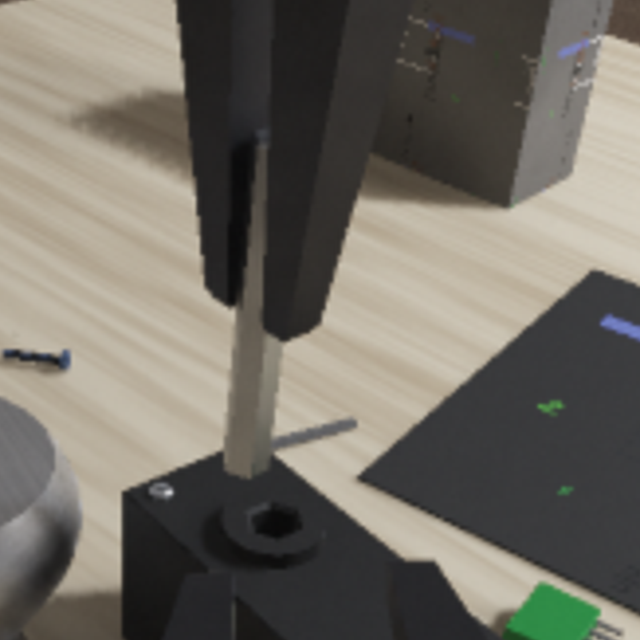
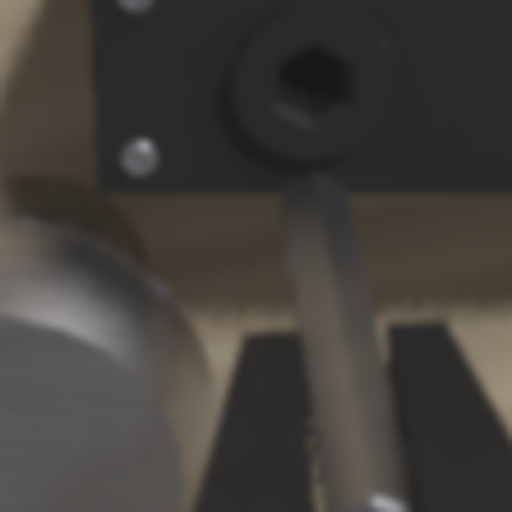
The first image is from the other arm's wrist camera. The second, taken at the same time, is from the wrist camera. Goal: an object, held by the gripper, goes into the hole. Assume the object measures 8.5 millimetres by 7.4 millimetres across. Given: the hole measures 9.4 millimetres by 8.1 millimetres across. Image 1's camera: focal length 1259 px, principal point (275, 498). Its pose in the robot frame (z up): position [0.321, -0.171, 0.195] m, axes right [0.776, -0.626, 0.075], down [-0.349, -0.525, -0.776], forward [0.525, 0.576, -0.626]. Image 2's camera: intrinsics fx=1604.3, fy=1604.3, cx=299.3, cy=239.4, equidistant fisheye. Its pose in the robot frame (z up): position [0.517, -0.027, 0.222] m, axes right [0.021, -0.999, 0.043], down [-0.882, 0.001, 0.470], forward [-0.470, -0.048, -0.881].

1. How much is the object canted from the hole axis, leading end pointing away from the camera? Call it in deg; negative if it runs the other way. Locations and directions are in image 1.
1
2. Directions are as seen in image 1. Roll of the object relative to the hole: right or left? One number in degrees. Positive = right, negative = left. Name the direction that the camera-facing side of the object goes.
4
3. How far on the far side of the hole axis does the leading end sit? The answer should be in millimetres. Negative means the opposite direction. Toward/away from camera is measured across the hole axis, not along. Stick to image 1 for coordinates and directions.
-4.6
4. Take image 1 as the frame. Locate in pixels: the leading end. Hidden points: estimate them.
(245, 465)
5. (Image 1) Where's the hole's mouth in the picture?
(274, 519)
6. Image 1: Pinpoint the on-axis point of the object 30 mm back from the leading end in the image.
(260, 321)
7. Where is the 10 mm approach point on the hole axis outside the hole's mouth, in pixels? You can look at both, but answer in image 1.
(278, 477)
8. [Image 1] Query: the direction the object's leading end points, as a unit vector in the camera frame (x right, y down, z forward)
[-0.10, 0.76, 0.64]
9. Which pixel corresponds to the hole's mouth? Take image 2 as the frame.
(313, 87)
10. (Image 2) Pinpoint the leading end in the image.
(313, 201)
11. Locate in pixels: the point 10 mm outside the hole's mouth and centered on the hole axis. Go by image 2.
(317, 120)
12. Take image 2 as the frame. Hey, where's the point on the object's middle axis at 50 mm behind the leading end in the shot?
(360, 459)
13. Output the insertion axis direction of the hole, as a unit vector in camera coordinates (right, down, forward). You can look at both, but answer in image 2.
[-0.04, -0.47, 0.88]
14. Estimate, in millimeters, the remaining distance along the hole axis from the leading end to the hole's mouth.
15.6 mm
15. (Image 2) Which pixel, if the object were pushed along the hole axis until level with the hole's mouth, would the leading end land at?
(307, 144)
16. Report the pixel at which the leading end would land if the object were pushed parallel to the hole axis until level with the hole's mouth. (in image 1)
(240, 532)
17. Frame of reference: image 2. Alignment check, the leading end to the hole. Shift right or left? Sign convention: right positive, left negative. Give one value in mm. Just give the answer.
1.6
